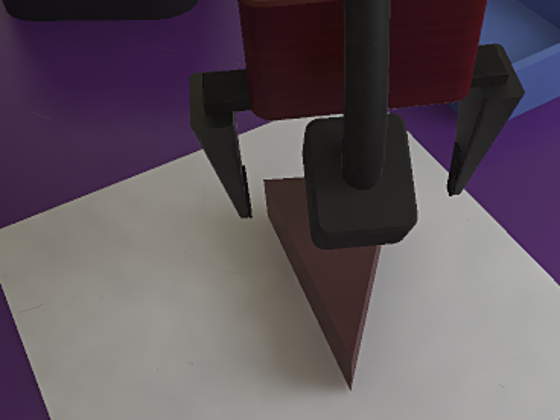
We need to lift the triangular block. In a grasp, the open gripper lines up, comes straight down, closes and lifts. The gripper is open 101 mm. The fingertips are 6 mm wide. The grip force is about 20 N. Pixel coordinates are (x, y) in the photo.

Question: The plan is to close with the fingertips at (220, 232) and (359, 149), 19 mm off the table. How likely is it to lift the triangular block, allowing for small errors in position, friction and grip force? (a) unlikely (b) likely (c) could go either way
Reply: c
